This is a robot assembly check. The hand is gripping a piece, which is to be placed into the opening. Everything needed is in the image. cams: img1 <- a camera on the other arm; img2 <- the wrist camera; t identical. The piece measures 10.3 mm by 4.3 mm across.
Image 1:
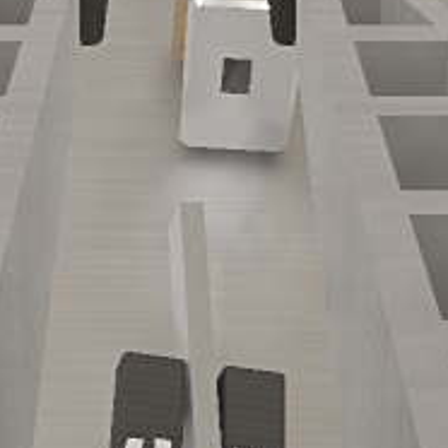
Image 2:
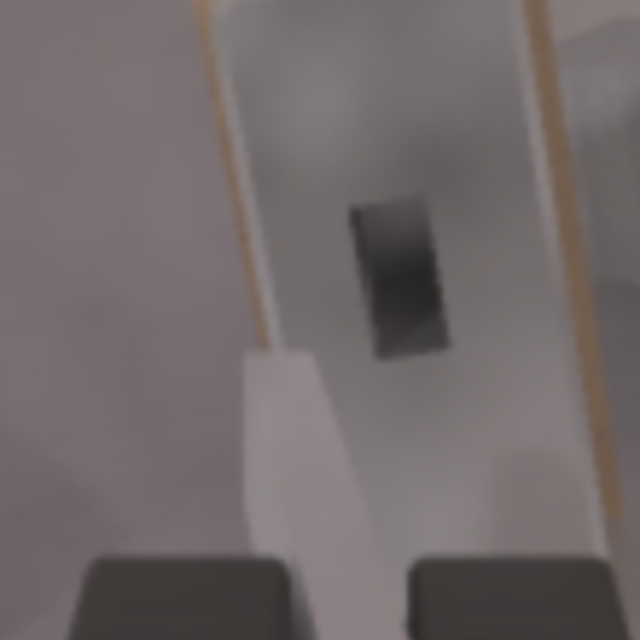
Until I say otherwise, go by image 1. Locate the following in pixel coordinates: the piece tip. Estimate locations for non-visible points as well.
[185, 215]

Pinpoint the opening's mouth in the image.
[236, 76]

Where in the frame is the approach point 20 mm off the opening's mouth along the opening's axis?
[234, 167]

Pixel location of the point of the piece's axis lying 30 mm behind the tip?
[196, 382]

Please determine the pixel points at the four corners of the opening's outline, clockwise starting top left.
[223, 57], [253, 59], [249, 94], [220, 92]

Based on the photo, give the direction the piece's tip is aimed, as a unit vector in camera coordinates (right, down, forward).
[-0.06, -0.79, 0.61]

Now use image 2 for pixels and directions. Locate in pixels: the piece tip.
[277, 430]

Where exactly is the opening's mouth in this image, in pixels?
[399, 279]

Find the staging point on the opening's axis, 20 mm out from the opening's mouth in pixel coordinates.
[405, 355]

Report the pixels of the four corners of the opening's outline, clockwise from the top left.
[347, 208], [425, 194], [451, 349], [375, 362]

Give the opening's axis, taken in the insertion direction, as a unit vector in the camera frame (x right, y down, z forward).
[0.00, -0.33, 0.94]

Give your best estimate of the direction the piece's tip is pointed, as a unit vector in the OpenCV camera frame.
[-0.12, -0.38, 0.92]

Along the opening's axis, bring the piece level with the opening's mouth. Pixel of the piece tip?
[288, 305]

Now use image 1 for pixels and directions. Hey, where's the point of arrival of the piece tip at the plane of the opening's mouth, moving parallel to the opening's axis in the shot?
[193, 75]

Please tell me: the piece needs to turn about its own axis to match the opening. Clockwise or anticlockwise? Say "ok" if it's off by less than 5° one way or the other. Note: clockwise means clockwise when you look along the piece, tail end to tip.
anticlockwise

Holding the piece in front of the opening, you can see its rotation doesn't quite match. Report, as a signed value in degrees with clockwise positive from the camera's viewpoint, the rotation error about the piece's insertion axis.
+10 degrees

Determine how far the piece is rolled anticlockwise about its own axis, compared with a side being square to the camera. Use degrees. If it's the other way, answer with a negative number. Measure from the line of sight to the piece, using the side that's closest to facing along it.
-14

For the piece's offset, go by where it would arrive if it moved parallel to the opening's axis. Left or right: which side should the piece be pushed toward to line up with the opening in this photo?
right

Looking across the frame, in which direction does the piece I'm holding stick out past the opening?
To the left.

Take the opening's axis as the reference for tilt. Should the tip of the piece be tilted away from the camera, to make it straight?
Yes

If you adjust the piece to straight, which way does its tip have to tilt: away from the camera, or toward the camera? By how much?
Away from the camera, 4 degrees

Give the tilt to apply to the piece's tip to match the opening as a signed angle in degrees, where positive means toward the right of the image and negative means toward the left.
+6°

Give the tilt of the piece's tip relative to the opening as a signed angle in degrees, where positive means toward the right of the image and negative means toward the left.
-6°

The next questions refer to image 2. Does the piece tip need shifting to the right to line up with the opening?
yes

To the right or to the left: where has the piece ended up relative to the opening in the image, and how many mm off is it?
To the left, 8.1 mm
